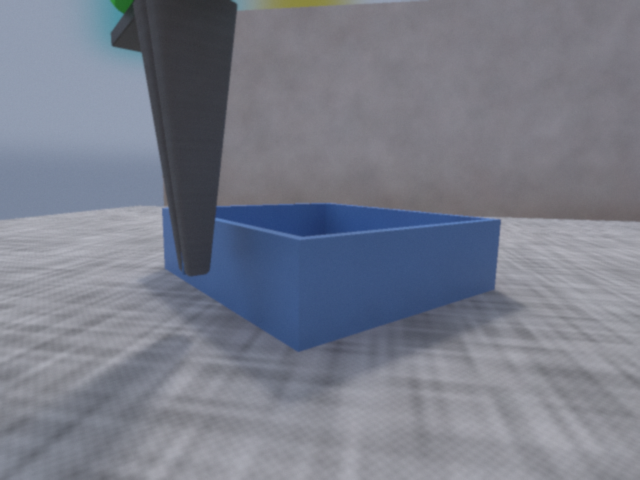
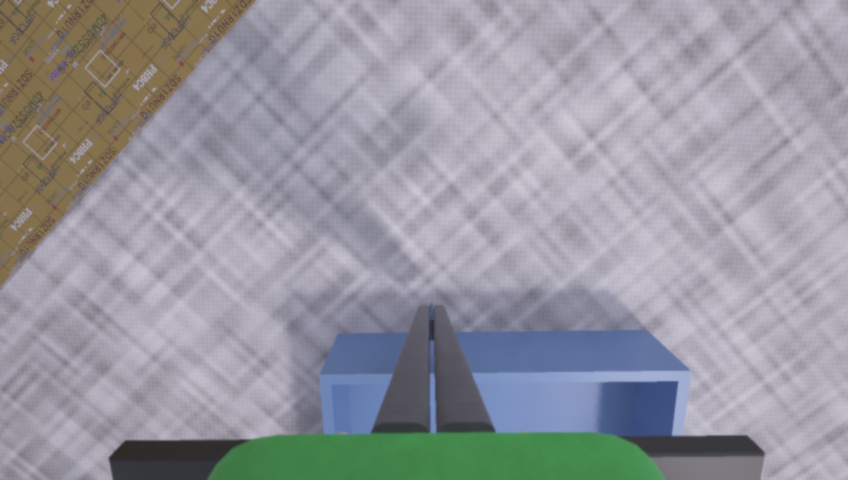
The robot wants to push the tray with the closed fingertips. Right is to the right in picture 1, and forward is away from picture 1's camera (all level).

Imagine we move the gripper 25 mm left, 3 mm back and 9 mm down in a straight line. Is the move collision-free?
Yes.
